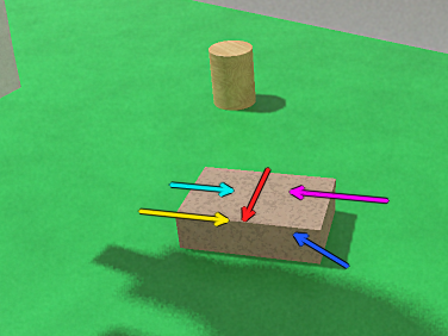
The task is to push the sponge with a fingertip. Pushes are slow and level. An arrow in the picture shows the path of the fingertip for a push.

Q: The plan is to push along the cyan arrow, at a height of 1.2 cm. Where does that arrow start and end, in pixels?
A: From (171, 184) to (230, 190)

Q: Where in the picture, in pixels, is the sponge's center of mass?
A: (259, 212)

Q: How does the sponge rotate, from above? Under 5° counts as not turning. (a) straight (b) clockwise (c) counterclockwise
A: b
